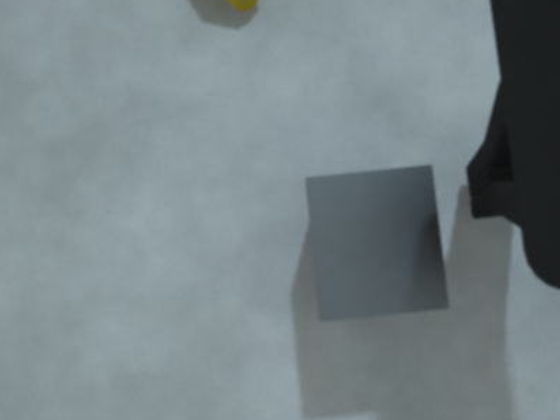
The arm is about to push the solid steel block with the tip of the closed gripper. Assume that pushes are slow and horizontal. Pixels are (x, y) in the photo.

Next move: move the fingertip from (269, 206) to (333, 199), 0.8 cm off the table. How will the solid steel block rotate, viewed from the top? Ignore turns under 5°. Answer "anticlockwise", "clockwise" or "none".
clockwise
